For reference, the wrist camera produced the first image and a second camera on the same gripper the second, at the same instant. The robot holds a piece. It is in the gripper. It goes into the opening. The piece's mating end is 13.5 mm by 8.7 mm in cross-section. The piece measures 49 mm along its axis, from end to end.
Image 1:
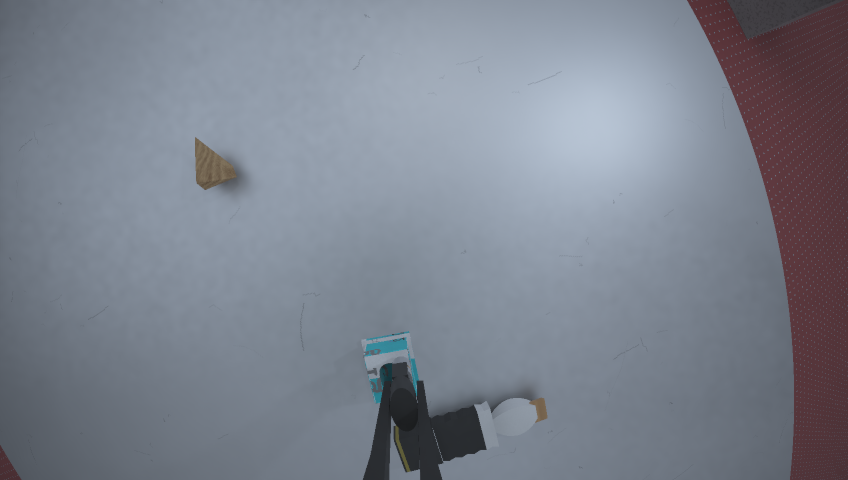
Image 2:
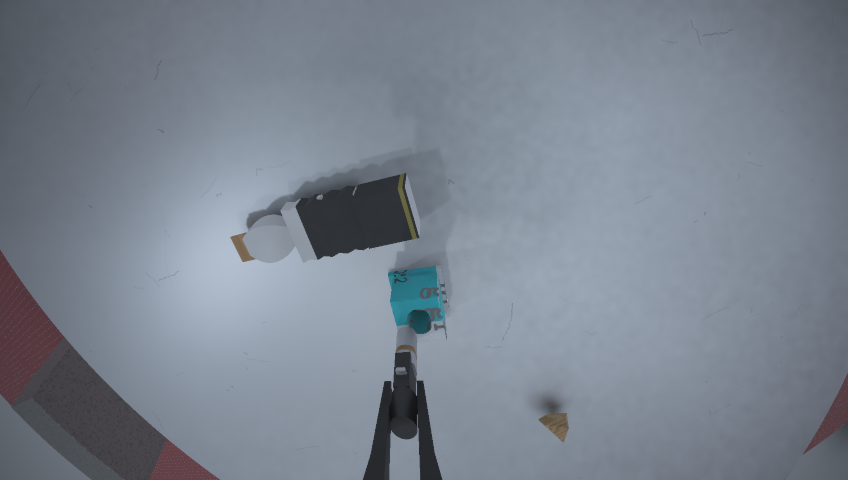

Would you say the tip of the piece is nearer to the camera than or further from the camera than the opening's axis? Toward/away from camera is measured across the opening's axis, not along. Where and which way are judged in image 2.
Further
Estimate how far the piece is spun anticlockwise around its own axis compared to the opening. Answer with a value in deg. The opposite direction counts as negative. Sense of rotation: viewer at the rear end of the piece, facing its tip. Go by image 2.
-2.1
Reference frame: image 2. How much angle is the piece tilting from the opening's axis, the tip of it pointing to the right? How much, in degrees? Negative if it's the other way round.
-0.6
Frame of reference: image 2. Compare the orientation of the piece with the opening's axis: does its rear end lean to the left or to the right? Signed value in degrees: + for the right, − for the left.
0.6
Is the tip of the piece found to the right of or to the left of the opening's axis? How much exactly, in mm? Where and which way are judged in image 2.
5 mm left
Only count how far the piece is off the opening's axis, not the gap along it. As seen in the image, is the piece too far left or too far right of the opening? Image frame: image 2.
Too far left
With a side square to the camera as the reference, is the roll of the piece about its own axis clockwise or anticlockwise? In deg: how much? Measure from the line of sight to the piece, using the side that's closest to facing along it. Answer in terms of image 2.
10.6 deg anticlockwise
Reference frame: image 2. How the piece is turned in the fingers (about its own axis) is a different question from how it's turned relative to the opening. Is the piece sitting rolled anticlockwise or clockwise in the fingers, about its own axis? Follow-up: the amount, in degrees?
7.4 deg anticlockwise
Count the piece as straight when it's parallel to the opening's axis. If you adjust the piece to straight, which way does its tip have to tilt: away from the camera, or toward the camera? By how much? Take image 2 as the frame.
Away from the camera, 3.6 degrees
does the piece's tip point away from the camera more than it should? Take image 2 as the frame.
no
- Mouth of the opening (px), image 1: x=390, y=377
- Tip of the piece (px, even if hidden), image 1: x=402, y=368
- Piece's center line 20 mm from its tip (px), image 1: x=402, y=383
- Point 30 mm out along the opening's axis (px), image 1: x=390, y=403
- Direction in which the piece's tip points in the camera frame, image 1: [-0.07, 0.00, 1.00]
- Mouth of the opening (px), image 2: x=419, y=322
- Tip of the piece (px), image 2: x=407, y=336
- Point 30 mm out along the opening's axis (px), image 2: x=418, y=370
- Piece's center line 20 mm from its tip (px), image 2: x=405, y=369
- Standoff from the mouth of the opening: 4 mm
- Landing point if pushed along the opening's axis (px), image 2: x=407, y=331
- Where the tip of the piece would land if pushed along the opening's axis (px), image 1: x=401, y=366
